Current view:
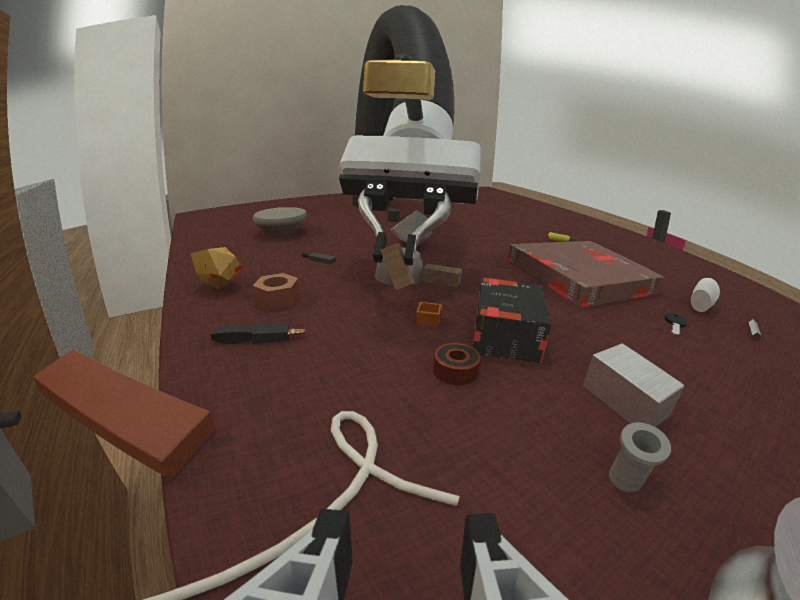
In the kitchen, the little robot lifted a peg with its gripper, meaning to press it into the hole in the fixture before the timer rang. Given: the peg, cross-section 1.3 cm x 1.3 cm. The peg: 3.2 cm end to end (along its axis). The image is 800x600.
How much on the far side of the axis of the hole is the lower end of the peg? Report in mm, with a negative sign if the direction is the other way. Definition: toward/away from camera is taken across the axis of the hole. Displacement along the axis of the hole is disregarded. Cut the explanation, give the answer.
+18
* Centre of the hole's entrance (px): (429, 307)
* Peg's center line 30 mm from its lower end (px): (391, 249)
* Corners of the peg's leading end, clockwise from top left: (395, 290), (399, 288), (414, 282), (411, 284)
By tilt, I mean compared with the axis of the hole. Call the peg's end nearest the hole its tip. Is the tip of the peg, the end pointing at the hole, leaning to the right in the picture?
Yes
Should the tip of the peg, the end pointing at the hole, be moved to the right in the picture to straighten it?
No
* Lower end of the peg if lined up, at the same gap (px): (430, 298)
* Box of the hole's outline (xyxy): [419, 302, 439, 312]
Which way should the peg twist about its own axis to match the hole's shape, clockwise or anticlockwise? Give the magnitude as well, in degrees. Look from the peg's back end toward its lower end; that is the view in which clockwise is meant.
Can't tell exactly from this view: probably between 9 deg clockwise and 18 deg anticlockwise. A closer look or another angle would help.
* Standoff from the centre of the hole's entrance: 8 mm
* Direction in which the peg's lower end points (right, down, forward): [0.36, 0.93, 0.04]
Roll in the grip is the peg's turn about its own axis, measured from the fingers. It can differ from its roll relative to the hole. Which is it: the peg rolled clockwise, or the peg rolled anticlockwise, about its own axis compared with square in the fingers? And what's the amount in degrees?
Can't tell exactly from this view: somewhere between 14 deg clockwise and 14 deg anticlockwise. A closer look or another angle would help.
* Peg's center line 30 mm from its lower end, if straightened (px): (407, 248)
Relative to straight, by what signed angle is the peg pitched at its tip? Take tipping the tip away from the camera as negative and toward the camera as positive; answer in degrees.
+22°
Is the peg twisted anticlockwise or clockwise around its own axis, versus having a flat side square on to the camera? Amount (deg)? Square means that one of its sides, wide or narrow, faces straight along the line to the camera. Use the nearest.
Can't tell exactly from this view: probably between 19 deg clockwise and 9 deg anticlockwise. A closer look or another angle would help.
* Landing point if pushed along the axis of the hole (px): (405, 295)
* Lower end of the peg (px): (405, 286)
